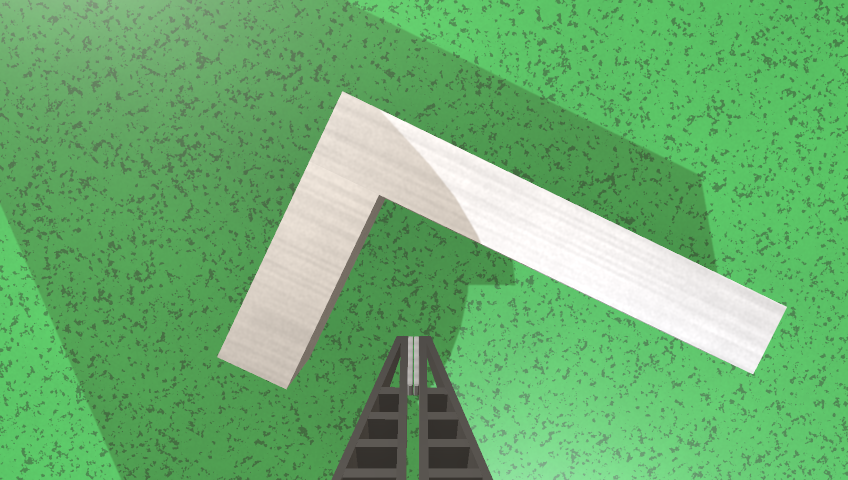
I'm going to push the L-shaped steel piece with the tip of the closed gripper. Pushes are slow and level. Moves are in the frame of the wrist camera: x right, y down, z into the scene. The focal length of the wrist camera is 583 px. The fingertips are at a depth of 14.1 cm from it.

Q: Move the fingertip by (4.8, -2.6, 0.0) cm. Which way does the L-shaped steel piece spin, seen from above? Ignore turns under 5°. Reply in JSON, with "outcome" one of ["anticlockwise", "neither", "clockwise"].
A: {"outcome": "anticlockwise"}
